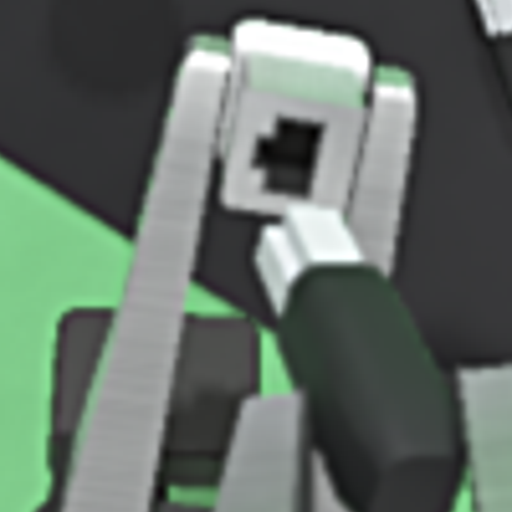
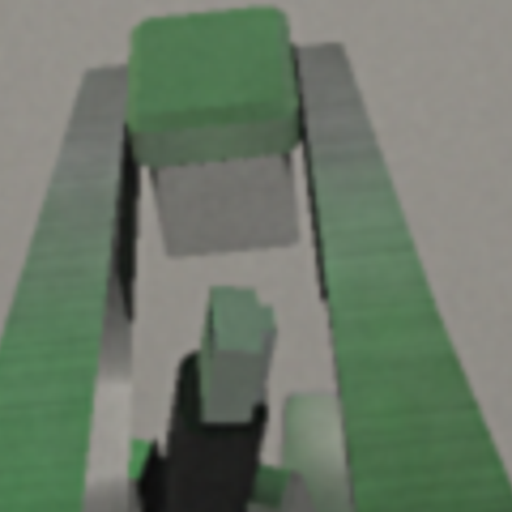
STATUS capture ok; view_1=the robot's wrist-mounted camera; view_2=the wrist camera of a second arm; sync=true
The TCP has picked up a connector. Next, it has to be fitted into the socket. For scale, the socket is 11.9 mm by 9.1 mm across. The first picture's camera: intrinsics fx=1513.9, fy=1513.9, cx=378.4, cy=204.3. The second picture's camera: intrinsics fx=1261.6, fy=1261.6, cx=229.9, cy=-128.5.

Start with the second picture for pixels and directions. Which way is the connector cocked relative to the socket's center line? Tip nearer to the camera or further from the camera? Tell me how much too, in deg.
1 degree further
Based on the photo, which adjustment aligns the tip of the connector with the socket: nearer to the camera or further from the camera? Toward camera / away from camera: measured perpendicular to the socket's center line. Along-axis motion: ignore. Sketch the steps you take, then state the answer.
The second picture: tip at (237, 317), socket at (230, 199)
The first picture: tip at (300, 245), socket at (293, 157)
Let g be the gap along the axis, d the offset away from the second picture's camera, and s the offset to the right in the second picture
s ≈ -1.5 mm
In the second picture it looks 16.1 mm out along the axis: 0.69 g - 0.72 d = 16.1
In the first picture it looks 11.4 mm out along the axis: 0.42 g - 0.87 d - 0.26 s = 11.4
Solving: g = 20.4 mm, d = -2.8 mm
Answer: Further
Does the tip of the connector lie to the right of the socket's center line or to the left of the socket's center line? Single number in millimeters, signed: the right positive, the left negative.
-1.5
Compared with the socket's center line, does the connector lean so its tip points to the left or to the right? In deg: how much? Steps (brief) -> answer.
Tip at (237, 317)
30 mm back along its center line: (210, 455)
If it were straight, that would be at (257, 446)
The difference has a component of 47.7 px to the left
At about 6.58 px/mm, that's 47.7 / 6.58 = 7.2 mm
Its tail end leans asin(7.2 / 30) = 14° that way, so its tip points to the right
Answer: 14 degrees right
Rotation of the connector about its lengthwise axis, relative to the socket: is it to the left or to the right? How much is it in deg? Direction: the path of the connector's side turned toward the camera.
3 degrees right
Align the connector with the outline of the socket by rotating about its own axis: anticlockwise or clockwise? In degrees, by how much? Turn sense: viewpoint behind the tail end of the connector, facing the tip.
3 degrees anticlockwise
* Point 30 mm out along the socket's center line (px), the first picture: (296, 259)
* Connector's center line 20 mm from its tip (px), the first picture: (341, 334)
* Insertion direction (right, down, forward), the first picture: [-0.06, -0.45, 0.89]
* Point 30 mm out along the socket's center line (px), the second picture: (251, 344)
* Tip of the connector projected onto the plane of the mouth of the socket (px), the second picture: (221, 217)
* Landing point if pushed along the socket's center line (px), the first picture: (298, 178)
